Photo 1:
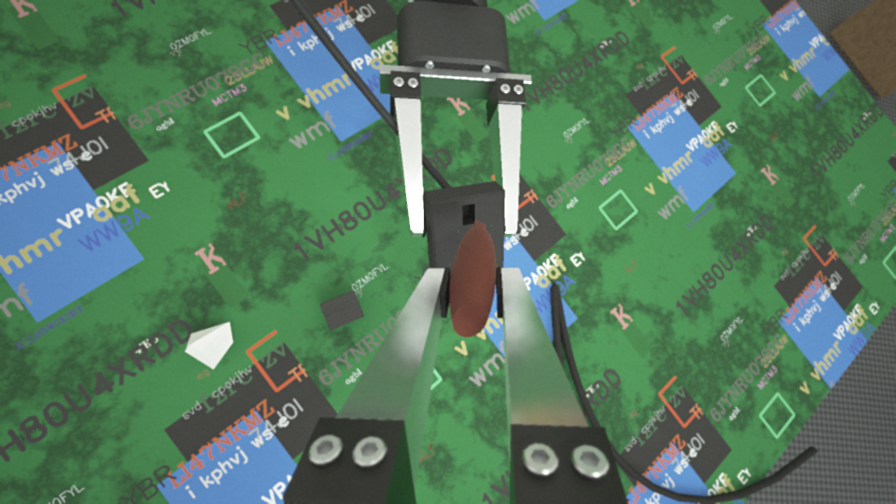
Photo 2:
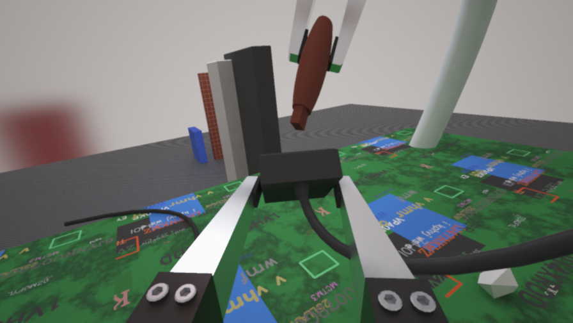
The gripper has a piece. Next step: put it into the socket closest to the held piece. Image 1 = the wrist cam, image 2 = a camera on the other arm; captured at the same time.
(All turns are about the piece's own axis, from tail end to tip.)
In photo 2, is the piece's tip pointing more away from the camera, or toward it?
Toward

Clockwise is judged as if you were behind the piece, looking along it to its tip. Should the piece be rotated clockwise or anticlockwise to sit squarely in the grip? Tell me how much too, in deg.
Anticlockwise, 24°
